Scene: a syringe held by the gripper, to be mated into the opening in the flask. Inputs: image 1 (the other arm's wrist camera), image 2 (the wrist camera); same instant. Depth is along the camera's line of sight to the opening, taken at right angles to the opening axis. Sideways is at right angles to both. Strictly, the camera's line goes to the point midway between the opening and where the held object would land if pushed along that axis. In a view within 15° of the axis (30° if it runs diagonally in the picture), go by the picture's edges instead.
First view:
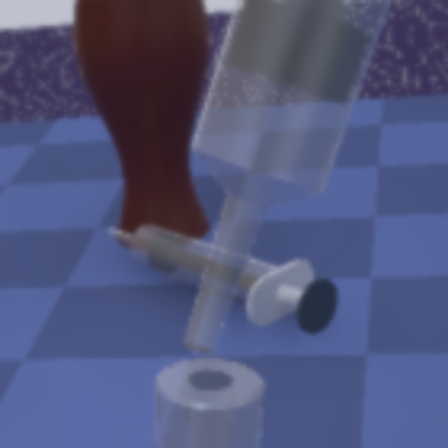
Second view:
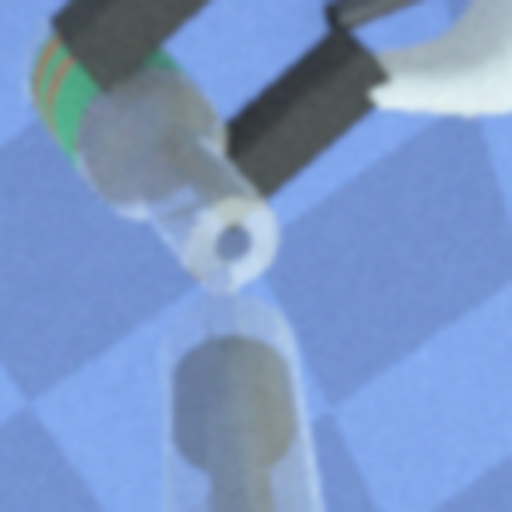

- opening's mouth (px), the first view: [210, 380]
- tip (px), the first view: [198, 348]
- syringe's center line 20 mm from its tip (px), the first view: [262, 154]
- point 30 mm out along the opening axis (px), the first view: [224, 67]
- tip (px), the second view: [221, 280]
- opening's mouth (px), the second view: [233, 244]
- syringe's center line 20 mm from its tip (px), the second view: [228, 361]
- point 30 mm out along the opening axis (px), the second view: [349, 385]
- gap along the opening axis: 1.9 mm
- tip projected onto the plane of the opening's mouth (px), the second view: [214, 272]
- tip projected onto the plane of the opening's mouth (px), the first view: [197, 365]

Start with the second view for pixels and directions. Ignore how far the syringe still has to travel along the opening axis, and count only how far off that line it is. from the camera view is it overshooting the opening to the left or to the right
to the left

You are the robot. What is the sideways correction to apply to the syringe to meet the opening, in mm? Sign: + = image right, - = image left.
+3.5 mm

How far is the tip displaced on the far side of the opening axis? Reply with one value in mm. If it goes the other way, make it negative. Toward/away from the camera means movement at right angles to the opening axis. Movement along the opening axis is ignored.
1.3

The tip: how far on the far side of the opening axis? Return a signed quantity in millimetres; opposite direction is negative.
1.3

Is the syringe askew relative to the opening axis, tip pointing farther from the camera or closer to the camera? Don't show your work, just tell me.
farther

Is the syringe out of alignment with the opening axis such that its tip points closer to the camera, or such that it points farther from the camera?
farther

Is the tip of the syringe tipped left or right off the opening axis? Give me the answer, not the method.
right

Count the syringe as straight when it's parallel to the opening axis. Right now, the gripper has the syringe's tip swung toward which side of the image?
Right

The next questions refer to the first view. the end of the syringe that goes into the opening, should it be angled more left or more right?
right

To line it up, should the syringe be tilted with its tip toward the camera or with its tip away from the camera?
Tilt it 13° with its tip away from the camera.

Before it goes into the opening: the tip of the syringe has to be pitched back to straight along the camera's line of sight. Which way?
Away from the lens
